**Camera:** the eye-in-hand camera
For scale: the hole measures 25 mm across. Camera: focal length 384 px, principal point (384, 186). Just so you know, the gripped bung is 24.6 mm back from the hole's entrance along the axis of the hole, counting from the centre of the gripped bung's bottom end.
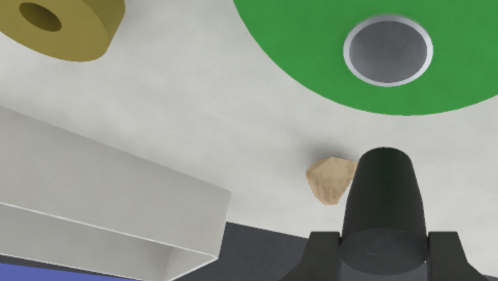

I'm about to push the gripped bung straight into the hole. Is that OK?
No. Swing the gripped bung's tail end 12° farther from the camera, pivoting on its leading end. Move the gripped bung 1 mm right and 28 mm closer to the camera. Then guide it straight in.
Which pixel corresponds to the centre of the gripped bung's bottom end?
(385, 166)
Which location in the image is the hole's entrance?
(388, 54)
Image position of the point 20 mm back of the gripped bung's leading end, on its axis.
(384, 212)
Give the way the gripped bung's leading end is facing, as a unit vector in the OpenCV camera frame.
[0.01, -0.75, 0.66]
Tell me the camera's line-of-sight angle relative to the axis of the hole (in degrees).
42
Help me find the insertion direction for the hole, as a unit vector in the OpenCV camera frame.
[0.00, -0.87, 0.49]
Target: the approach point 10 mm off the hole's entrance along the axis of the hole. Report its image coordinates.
(388, 77)
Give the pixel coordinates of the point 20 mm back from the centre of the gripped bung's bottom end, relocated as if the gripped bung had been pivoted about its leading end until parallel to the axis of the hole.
(385, 218)
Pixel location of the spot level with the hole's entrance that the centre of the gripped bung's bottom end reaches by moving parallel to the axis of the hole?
(385, 112)
